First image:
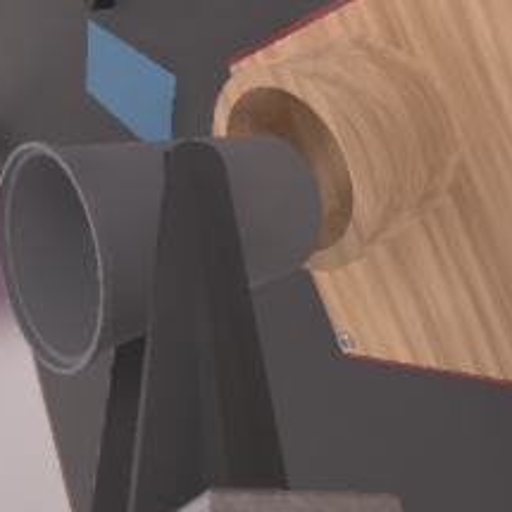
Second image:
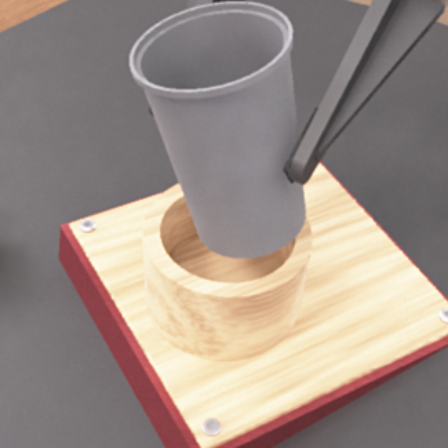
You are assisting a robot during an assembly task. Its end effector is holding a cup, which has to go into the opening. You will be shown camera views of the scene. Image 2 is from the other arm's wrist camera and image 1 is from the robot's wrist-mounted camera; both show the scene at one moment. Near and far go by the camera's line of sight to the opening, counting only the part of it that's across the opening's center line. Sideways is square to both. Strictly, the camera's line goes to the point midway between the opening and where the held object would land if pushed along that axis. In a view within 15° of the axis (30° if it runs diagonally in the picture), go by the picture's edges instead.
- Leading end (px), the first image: (265, 202)
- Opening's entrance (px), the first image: (282, 169)
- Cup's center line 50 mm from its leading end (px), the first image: (101, 241)
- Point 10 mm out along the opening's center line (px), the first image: (254, 183)
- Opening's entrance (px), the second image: (228, 231)
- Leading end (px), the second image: (251, 218)
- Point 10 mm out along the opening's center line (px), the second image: (229, 209)
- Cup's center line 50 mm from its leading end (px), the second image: (220, 87)
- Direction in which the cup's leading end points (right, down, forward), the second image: [0.16, 0.66, 0.73]
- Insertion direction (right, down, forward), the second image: [-0.09, 0.64, 0.77]
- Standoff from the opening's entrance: 0.0063 m
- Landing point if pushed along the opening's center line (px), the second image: (250, 232)
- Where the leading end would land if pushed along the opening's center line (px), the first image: (283, 194)
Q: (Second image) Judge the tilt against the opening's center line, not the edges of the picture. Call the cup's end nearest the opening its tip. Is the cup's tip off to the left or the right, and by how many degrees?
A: The right, 14°
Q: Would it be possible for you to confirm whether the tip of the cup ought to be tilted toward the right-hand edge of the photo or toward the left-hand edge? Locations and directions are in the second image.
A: It ought to be tilted toward the left-hand edge.
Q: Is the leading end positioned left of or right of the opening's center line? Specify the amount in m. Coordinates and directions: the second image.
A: Right, 0.0073 m
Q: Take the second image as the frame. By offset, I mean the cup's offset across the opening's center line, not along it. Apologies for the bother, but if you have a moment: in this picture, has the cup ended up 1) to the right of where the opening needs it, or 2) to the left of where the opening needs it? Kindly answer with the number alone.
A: 1
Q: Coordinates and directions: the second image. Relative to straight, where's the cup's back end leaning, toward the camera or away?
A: It's leaning away from the camera.
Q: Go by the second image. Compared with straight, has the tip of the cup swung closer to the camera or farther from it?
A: closer
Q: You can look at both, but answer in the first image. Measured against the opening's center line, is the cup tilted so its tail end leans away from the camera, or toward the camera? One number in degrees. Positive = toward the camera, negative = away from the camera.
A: +11
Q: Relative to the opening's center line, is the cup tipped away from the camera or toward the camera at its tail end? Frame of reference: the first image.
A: Toward
